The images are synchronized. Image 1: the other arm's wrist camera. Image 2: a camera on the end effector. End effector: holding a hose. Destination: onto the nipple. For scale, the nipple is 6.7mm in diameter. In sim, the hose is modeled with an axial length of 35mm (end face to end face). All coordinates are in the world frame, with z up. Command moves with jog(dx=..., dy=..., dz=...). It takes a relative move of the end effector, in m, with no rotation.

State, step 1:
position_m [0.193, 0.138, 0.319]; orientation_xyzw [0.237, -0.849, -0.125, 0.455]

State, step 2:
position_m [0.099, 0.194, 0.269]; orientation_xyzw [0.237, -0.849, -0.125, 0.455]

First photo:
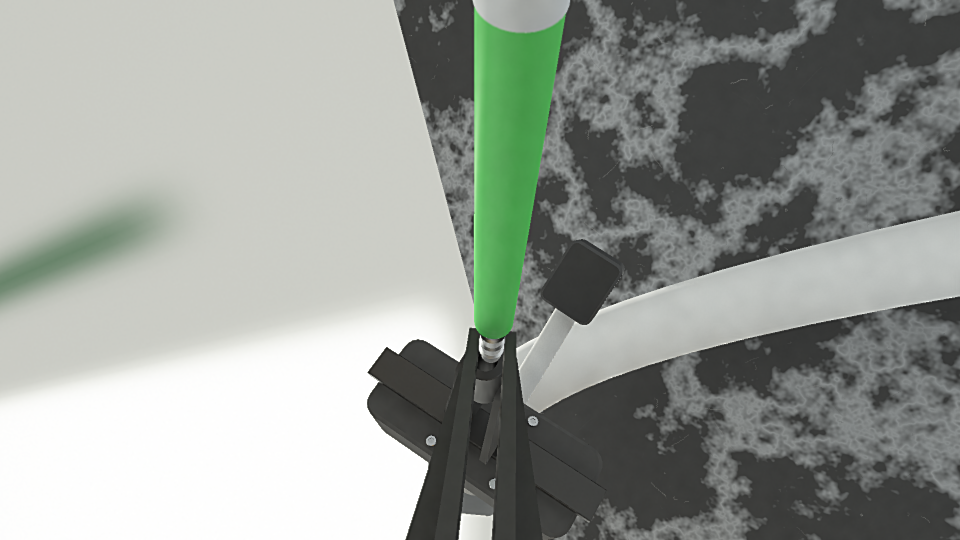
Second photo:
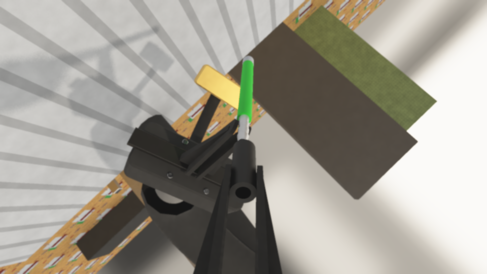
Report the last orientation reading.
[0.237, -0.849, -0.125, 0.455]
